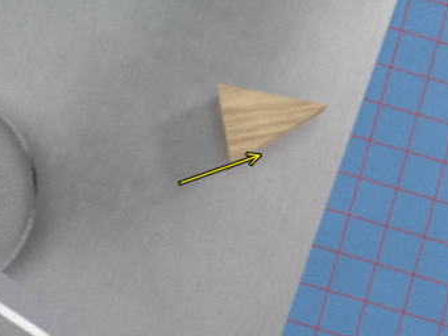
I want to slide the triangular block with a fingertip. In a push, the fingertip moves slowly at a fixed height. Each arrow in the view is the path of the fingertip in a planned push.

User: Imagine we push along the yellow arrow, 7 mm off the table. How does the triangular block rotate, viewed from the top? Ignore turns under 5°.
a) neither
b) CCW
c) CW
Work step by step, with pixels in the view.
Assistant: The push goes from (180, 183) to (259, 155).
In the view, it goes mostly right.
The center of mass is at (257, 121).
The push's line passes below the center of mass.
Pushing right, below the center of mass, turns it counterclockwise.
Answer: b
